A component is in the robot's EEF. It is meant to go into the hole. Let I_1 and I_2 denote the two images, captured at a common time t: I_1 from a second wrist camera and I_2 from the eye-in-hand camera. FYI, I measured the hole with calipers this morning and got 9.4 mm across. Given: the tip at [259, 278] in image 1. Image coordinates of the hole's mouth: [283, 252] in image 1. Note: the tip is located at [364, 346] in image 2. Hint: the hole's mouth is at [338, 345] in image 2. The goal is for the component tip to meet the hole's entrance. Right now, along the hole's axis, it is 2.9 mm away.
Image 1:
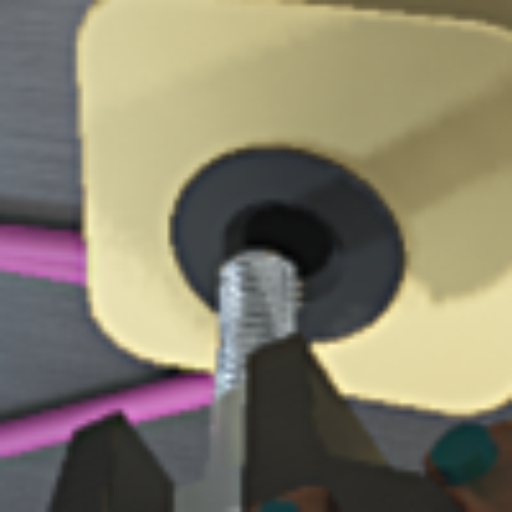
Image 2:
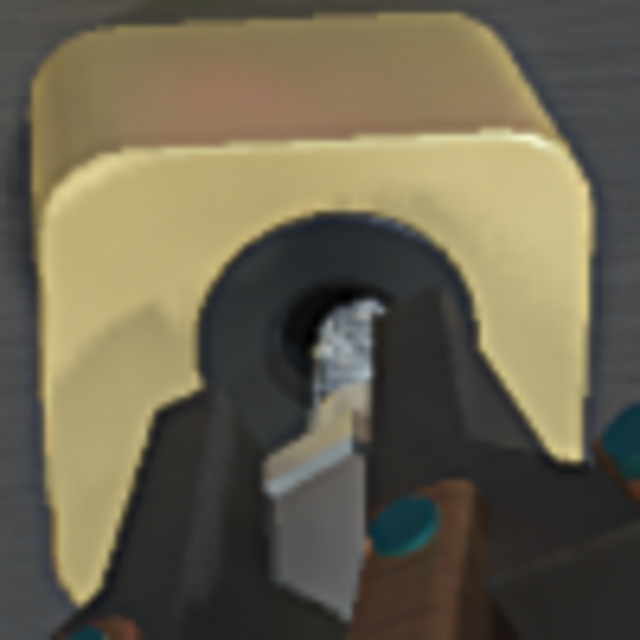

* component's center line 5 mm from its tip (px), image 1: [258, 313]
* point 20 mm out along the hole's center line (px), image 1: [239, 374]
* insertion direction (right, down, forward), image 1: [0.34, -0.48, 0.81]
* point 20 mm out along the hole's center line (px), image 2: [379, 473]
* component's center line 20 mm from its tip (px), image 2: [360, 444]
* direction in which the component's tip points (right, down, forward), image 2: [0.15, -0.19, 0.97]
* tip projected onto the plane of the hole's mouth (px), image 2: [359, 329]
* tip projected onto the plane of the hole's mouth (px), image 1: [266, 261]

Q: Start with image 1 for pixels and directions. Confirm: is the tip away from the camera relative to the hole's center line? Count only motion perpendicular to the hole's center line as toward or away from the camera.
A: yes

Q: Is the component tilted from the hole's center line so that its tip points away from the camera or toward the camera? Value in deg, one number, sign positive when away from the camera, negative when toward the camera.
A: -5

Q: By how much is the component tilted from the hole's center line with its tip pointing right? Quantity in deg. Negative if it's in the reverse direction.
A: -12

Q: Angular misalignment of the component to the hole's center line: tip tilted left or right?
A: left

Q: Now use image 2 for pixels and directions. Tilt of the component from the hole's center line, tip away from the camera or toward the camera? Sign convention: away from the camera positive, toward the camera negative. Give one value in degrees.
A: 10
